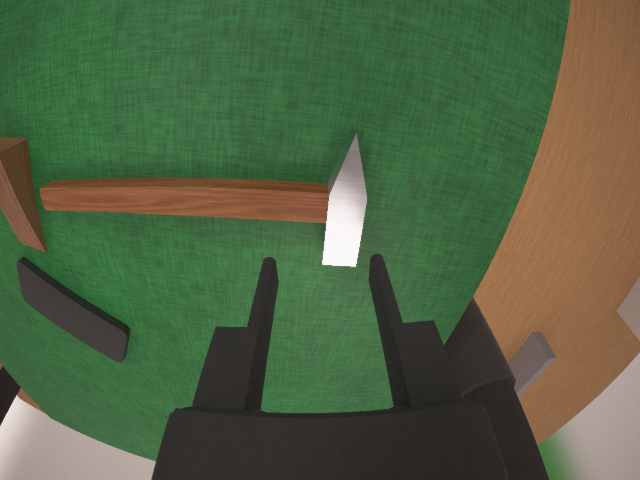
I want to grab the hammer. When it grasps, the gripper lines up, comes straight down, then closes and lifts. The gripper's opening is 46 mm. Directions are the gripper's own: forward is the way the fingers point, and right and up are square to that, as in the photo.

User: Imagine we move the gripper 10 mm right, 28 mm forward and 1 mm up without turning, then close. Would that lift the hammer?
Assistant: Yes

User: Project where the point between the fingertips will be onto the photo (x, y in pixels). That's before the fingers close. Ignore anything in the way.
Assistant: (340, 239)

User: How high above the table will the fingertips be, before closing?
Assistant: 16 mm

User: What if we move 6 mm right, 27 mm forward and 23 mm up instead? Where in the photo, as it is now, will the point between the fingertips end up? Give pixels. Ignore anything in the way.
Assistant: (331, 205)

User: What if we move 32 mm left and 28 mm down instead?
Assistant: (267, 311)
